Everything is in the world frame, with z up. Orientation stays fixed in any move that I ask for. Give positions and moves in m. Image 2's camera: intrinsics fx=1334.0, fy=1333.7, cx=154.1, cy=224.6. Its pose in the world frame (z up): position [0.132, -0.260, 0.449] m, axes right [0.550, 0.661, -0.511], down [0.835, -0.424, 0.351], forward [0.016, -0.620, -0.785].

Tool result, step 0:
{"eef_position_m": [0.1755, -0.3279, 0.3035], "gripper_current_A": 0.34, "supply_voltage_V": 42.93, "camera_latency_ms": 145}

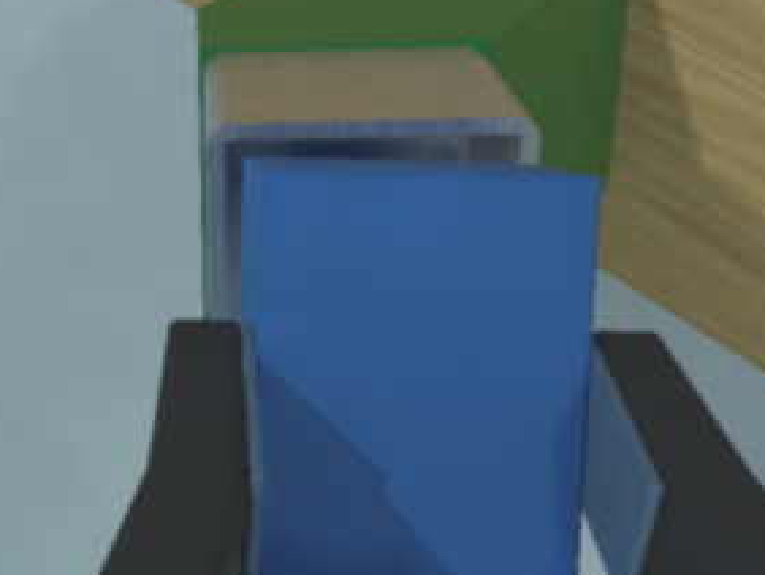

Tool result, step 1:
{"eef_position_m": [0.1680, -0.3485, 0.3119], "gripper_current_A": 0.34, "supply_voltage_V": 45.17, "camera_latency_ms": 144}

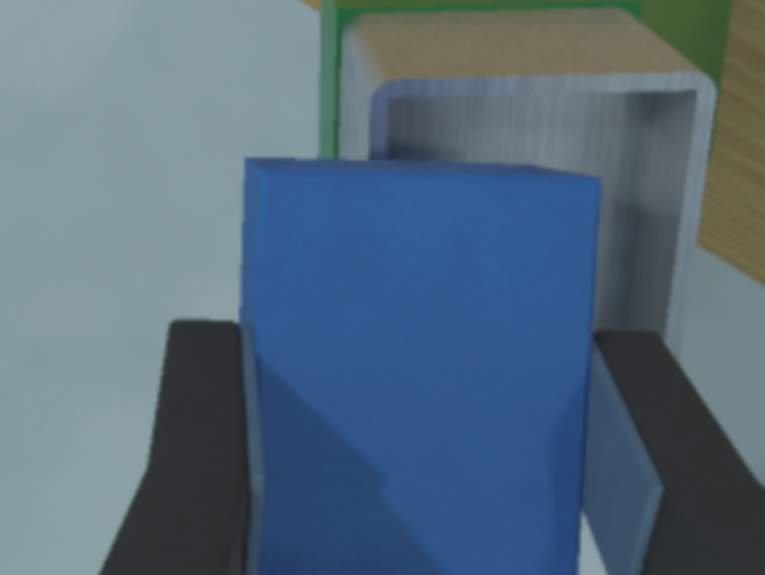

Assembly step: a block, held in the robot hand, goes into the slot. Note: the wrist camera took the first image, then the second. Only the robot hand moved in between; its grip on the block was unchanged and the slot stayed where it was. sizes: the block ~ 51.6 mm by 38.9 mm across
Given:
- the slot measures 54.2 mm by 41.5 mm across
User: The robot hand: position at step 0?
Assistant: [0.1755, -0.3279, 0.3035]
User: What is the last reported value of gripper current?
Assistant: 0.34 A
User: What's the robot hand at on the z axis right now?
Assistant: 0.3119 m
